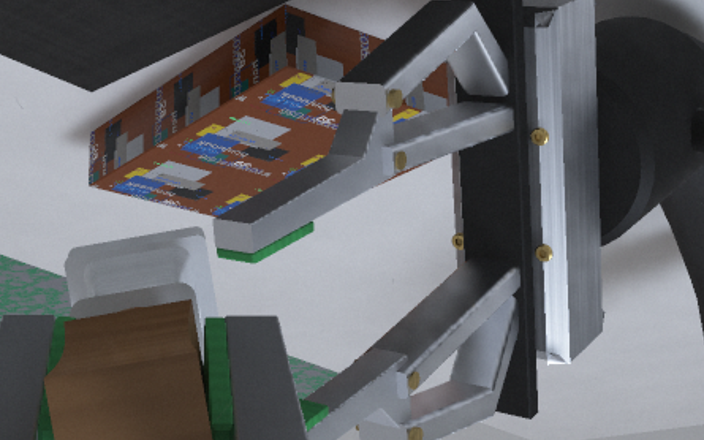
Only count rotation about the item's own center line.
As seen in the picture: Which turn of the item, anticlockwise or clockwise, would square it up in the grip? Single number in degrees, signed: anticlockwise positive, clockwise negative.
-10

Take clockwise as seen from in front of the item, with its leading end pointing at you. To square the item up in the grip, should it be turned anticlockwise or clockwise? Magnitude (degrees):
10 deg anticlockwise

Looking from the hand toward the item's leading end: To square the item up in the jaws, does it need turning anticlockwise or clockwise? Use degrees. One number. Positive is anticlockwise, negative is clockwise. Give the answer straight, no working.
-10

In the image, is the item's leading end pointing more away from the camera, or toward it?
Away
